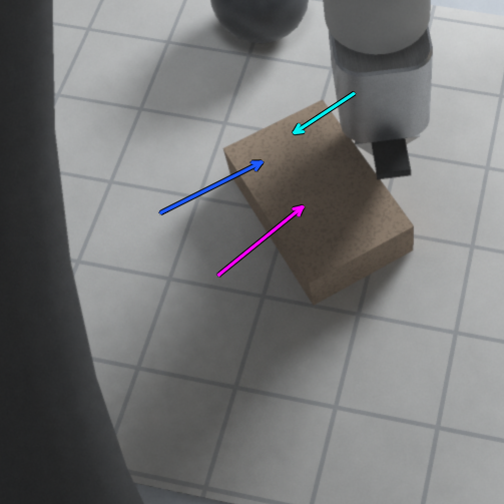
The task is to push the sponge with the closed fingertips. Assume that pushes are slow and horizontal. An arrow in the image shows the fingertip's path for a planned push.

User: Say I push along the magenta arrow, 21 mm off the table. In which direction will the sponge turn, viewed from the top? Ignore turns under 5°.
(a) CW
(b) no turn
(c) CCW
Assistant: b
